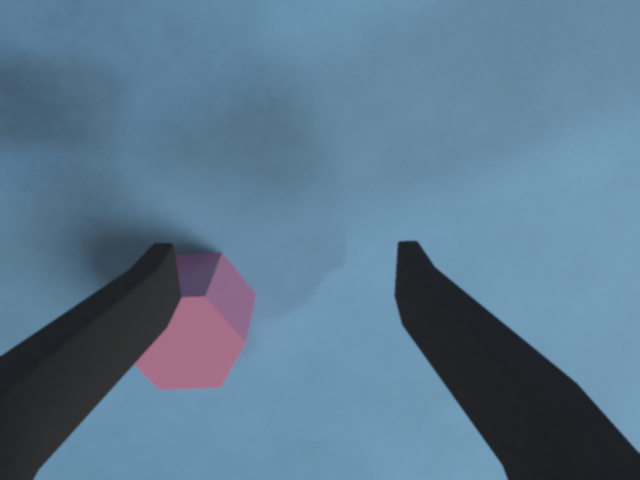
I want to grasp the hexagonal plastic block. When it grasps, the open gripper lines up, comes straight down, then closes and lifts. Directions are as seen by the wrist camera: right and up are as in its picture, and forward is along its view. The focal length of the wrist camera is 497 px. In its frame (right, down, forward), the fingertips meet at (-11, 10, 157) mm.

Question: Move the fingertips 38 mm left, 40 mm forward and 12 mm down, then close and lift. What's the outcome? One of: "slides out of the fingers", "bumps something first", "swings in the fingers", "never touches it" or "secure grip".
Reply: secure grip
